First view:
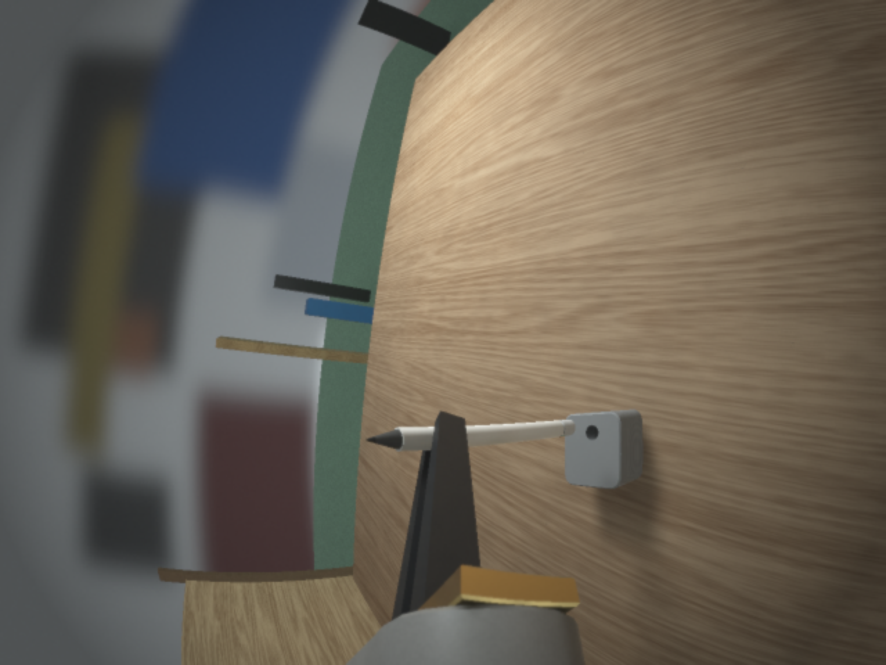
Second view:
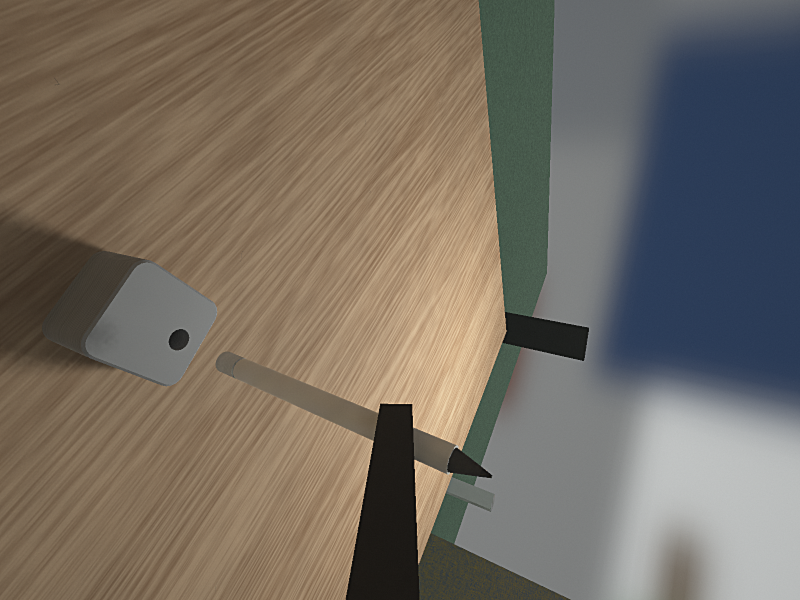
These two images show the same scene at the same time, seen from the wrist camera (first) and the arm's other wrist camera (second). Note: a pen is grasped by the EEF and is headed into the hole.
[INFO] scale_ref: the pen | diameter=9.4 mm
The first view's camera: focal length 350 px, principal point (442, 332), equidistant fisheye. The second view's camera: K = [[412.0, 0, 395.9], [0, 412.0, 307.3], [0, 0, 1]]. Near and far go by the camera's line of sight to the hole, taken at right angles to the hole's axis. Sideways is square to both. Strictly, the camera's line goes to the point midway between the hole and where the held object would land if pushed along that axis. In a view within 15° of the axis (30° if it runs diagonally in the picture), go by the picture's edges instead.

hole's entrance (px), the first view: (592, 432)
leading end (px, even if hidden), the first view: (569, 427)
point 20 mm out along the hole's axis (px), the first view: (573, 435)
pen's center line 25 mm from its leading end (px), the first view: (543, 430)
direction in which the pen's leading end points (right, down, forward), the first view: [0.82, 0.13, 0.55]
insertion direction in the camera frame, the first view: [0.85, 0.12, 0.52]
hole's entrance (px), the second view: (179, 339)
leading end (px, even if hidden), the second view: (223, 361)
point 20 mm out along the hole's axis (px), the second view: (207, 349)
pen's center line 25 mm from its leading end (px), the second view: (263, 378)
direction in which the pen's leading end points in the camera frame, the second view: [-0.85, -0.22, 0.47]
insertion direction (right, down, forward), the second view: [-0.87, -0.18, 0.46]
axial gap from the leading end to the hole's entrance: 26.0 mm
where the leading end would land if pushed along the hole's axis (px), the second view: (185, 347)
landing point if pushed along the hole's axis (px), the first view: (594, 424)
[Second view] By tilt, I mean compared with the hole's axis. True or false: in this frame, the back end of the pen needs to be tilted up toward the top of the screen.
True
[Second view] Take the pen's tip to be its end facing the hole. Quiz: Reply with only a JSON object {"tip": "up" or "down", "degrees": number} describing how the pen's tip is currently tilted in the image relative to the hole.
{"tip": "up", "degrees": 3}
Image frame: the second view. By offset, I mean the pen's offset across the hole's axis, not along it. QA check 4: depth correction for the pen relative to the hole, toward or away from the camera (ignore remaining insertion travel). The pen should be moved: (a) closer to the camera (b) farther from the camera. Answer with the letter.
a
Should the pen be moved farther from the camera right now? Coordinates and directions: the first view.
Yes
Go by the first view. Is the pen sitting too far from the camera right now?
No
